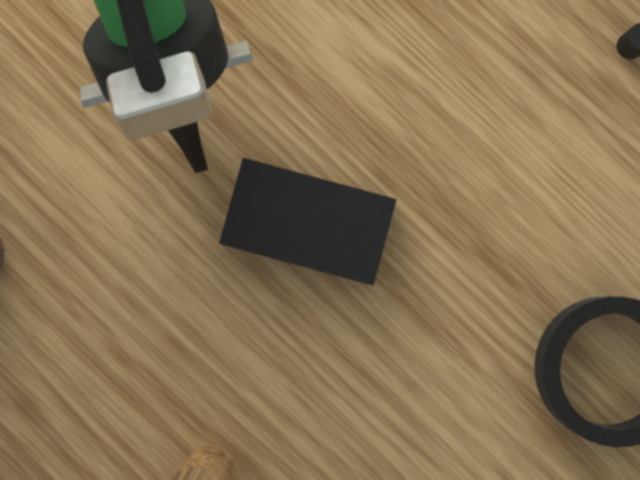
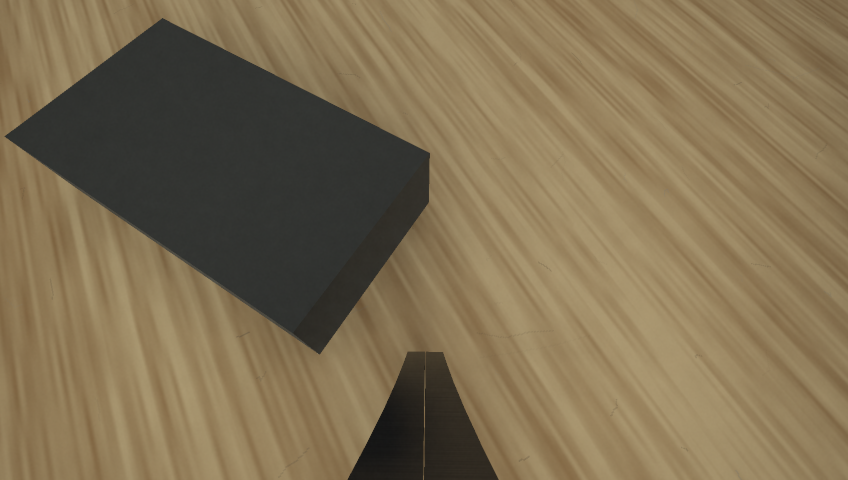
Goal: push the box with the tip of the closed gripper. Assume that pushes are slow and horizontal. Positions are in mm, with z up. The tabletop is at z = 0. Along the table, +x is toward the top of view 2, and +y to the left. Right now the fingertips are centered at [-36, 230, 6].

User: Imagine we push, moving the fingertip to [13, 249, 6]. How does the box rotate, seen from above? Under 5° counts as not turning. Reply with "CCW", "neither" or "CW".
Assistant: CCW
